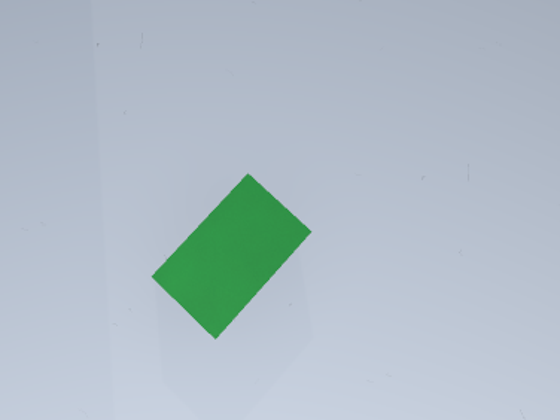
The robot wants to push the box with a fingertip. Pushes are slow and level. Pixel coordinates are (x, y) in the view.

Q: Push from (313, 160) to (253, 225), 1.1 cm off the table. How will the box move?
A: It slides along with almost no turn.
